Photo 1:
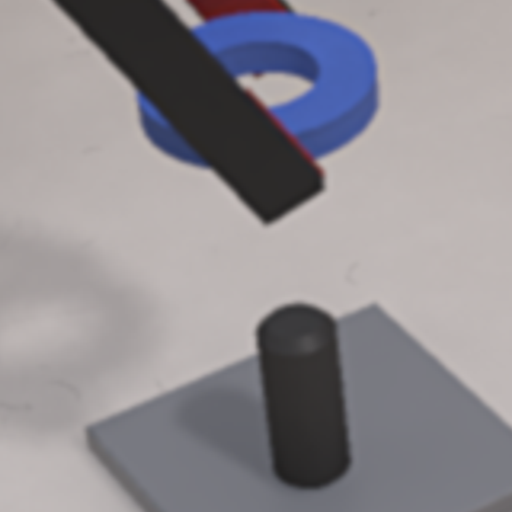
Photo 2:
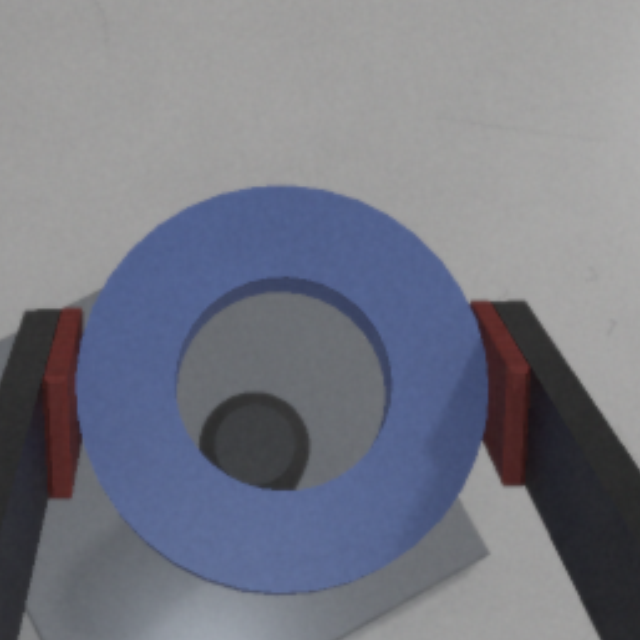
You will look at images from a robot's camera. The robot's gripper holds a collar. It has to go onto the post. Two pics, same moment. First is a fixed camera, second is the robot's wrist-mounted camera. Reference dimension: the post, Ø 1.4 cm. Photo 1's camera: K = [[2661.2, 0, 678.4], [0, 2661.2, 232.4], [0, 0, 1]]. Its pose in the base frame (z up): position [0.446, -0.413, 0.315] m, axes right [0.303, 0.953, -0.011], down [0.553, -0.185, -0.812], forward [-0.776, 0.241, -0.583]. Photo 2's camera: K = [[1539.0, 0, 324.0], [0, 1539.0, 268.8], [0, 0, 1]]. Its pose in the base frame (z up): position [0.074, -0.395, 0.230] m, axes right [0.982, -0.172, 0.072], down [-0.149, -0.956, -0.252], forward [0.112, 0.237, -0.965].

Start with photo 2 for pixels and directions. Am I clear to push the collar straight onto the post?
Yes. It's lined up and straight, so push it straight on.
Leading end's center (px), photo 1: (260, 106)
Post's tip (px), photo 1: (294, 320)
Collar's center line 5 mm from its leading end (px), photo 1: (257, 80)
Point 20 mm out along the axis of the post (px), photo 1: (283, 224)
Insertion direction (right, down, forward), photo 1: [0.01, 0.81, 0.58]
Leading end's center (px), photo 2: (281, 393)
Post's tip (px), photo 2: (254, 444)
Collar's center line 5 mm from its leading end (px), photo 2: (283, 384)
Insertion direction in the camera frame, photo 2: [-0.07, 0.25, 0.97]
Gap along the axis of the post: 44.2 mm
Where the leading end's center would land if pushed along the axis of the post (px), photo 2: (265, 455)
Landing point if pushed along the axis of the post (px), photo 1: (287, 325)
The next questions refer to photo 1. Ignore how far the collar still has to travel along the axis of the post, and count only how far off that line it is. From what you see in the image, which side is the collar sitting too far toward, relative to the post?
The left
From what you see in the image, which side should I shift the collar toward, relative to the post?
The right
